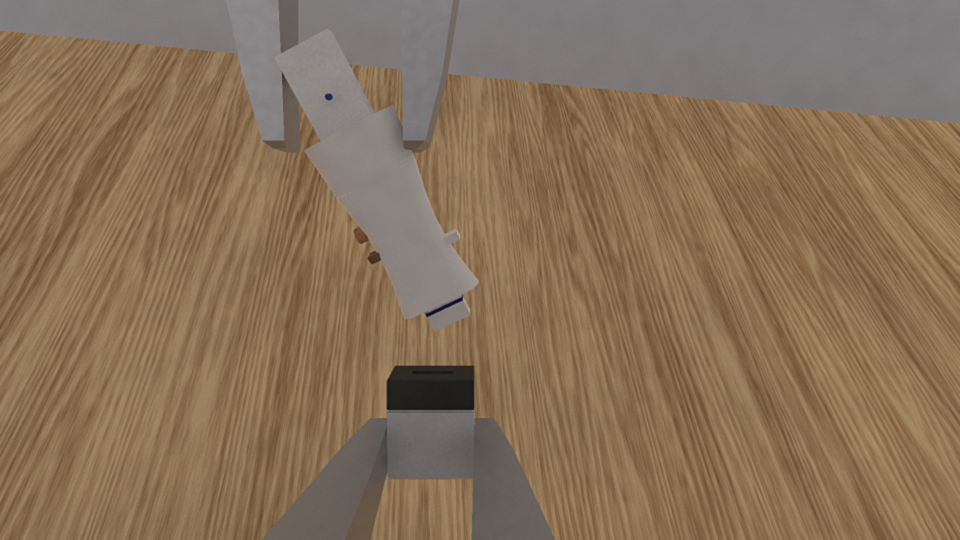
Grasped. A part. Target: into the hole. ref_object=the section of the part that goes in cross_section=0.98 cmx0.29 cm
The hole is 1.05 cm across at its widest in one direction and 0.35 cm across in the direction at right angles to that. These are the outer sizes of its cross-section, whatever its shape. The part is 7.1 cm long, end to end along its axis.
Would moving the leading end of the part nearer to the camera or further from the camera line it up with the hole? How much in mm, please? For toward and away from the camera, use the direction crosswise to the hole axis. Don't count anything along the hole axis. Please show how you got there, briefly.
Tip at (452, 321), hole at (432, 372)
Gap along the axis ≈ 13.3 mm
Pushed straight in, it lands at (453, 374)
Its miss has a component of 2.5 px nearer to the camera
Scale that way ≈ 1.06 px/mm
Offset = 2.5 / 1.06 = 2.4 mm
=> further, 2.4 mm

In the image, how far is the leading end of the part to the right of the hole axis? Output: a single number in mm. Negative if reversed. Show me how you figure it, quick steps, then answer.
Tip at (452, 321), hole at (432, 372)
Gap along the axis ≈ 13.3 mm
Pushed straight in, it lands at (453, 374)
Its miss has a component of 20.5 px to the right
Scale that way ≈ 4.01 px/mm
Offset = 20.5 / 4.01 = 5.1 mm
=> +5.1

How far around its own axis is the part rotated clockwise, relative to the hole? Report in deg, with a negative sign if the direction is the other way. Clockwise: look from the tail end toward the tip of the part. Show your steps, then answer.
Across its tip, its midline runs from (436, 329) to (469, 313)
Matched to the hole, that would run from (435, 329) to (469, 313)
So it's rolled about 1° clockwise
=> +1

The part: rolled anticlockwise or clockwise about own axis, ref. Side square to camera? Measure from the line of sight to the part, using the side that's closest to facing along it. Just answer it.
clockwise

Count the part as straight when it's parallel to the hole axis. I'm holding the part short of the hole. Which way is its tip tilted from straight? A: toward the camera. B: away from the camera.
B

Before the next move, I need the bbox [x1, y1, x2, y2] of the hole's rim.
[410, 370, 453, 373]

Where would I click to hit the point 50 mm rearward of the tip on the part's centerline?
(352, 134)

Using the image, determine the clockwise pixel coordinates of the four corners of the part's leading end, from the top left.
(436, 327), (469, 311), (469, 315), (435, 331)

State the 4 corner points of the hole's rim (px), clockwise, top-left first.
(412, 370), (453, 370), (453, 373), (410, 373)

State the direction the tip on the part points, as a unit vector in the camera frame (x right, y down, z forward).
[0.44, 0.86, 0.27]
